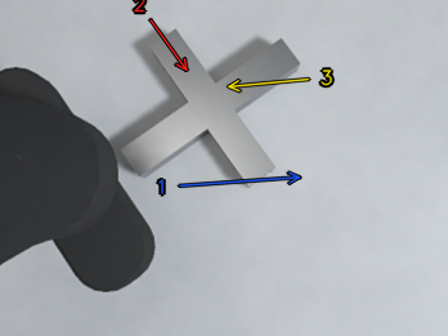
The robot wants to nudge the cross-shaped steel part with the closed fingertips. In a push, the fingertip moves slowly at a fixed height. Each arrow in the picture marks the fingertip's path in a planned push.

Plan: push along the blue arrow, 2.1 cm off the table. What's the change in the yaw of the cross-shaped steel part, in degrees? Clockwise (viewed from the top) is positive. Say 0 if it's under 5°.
-18
